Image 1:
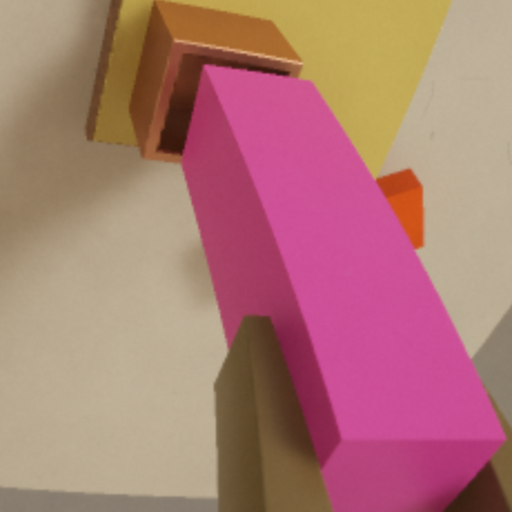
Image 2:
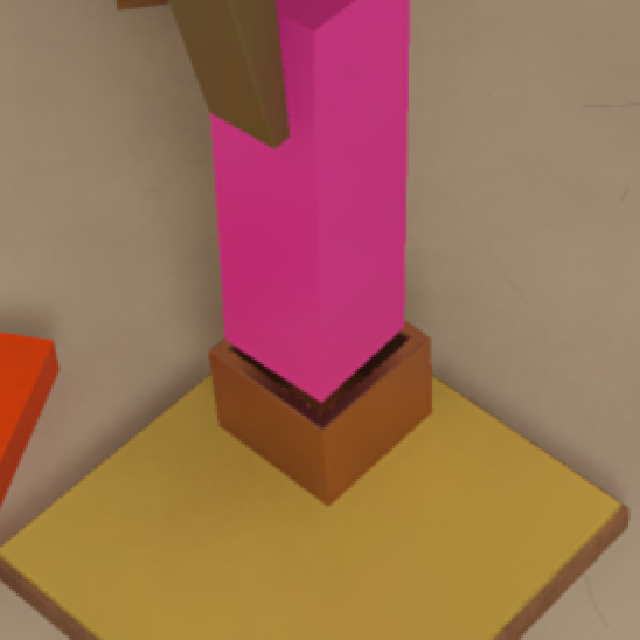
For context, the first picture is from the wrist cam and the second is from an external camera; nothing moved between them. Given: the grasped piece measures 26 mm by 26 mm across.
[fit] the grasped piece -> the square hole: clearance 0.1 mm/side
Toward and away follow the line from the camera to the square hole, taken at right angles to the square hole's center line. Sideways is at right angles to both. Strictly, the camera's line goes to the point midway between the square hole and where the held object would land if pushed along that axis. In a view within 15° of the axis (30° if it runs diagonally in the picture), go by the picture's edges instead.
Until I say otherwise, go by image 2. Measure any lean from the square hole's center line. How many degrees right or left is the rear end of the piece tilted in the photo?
2° right.
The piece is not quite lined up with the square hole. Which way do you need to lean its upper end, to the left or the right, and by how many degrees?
To the left, 2°
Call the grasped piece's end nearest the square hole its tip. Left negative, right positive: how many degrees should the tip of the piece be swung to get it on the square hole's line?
2°
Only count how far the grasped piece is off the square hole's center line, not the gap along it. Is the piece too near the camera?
Yes
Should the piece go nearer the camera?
No
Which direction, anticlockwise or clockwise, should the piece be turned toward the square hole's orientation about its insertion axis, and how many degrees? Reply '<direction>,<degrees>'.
clockwise,3
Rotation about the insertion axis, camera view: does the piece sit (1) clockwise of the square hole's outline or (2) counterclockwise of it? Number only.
2
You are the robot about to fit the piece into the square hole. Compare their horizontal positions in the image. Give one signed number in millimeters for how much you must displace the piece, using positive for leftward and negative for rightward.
-1 mm
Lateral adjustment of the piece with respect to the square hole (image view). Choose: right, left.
Right
